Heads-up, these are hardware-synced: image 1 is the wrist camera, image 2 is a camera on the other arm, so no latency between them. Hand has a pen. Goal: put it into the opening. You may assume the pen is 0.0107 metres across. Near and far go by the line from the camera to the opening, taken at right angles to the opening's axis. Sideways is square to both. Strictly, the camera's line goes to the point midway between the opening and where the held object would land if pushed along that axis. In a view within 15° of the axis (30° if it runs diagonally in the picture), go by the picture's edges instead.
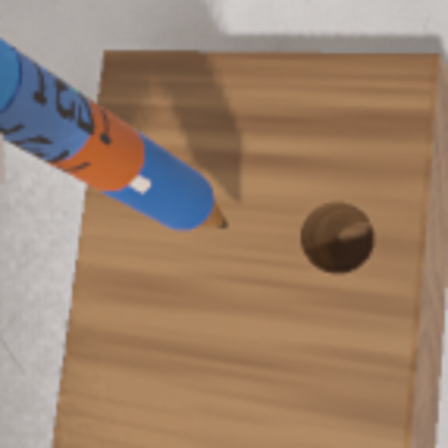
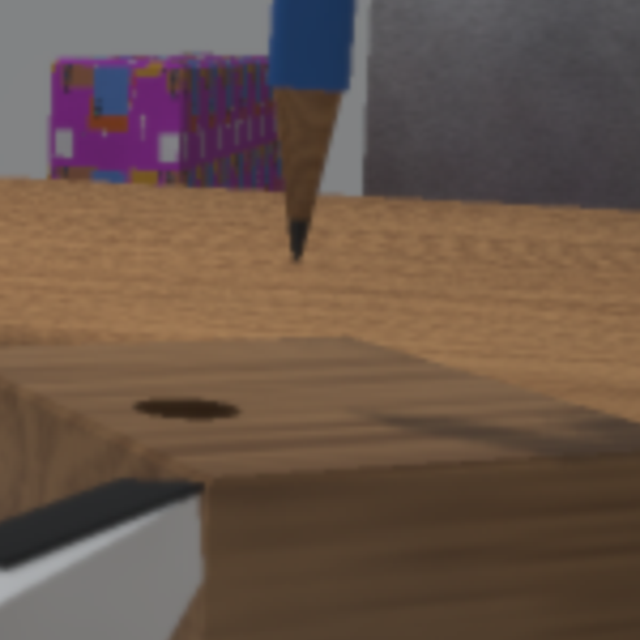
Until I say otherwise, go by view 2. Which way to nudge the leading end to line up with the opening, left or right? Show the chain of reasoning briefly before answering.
Leading end at (296, 261), opening at (187, 408)
Gap along the axis ≈ 18.4 mm
Pushed straight in, it lands at (290, 401)
Its miss has a component of 102.8 px right
Scale that way ≈ 7.8 px/mm
Offset = 102.8 / 7.8 = 13.2 mm
So: left
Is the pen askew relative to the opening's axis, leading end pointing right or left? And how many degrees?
left, 1°
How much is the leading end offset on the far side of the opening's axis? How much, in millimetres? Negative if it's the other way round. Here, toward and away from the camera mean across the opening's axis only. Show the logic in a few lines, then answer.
View 2: leading end at (296, 261), opening at (187, 408)
View 1: leading end at (225, 225), opening at (337, 237)
Let g be the gap along the axis, d the offset away from view 2's camera, and s the offset to the right in view 2
s ≈ 13.2 mm
In view 2 it looks 19.6 mm out along the axis: 0.98 g + 0.18 d = 19.6
In view 1 it looks 8.2 mm across the axis (down is positive): 1.0 d - 0.06 s = 8.2
Solving: g = 18.3 mm, d = 9.0 mm
So: 9.0
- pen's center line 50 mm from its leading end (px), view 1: (121, 162)
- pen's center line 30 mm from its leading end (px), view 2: (312, 31)
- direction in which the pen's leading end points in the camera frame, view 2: [-0.06, 0.99, 0.09]
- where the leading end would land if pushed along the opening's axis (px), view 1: (254, 238)
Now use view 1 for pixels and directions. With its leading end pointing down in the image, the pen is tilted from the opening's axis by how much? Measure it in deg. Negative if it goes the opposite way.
2
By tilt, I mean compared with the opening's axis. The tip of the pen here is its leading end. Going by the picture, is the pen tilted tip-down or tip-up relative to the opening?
tip-down
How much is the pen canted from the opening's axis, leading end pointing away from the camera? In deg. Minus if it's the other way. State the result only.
-1
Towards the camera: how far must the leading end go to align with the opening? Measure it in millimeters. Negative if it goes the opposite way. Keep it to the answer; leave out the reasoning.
14.2
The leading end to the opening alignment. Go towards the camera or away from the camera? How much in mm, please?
towards, 14.2 mm
